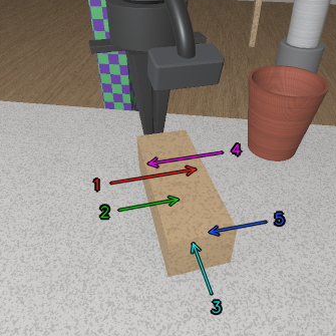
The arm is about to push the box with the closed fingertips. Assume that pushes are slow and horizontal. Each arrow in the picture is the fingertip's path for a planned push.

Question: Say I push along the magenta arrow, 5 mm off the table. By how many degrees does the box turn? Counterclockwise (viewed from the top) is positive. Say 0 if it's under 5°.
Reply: 31

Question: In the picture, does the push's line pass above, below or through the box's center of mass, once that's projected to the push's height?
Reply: Above it

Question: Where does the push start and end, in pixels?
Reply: From [222, 152] to [148, 163]
